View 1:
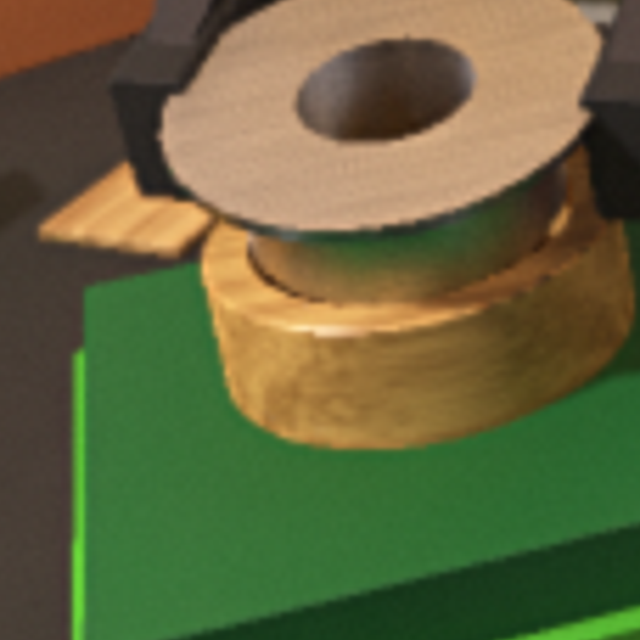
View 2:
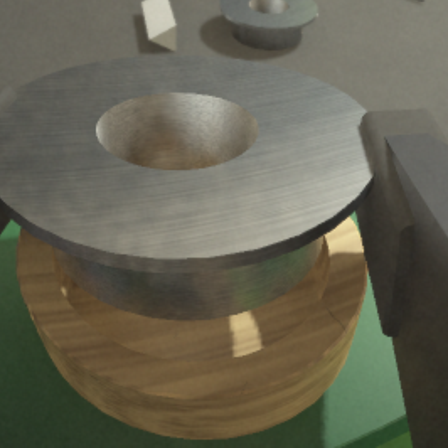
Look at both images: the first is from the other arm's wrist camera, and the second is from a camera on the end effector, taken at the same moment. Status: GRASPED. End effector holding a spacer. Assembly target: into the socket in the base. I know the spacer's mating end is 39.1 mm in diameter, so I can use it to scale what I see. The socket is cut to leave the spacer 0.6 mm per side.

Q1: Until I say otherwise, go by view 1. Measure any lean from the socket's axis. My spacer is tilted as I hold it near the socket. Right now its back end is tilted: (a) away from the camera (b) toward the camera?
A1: b
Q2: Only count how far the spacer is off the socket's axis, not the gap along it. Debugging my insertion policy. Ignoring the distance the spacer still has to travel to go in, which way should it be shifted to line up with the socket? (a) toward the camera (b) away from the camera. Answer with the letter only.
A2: b
